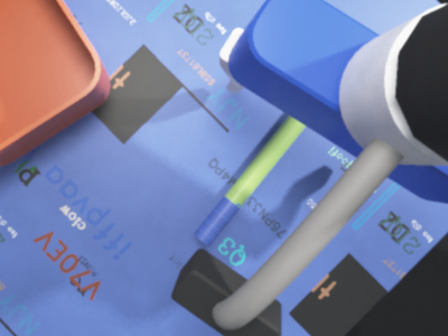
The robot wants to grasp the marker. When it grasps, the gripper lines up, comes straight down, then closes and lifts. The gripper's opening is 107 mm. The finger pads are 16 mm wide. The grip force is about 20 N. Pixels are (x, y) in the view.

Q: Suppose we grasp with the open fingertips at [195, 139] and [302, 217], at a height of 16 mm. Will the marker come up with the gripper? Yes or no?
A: No
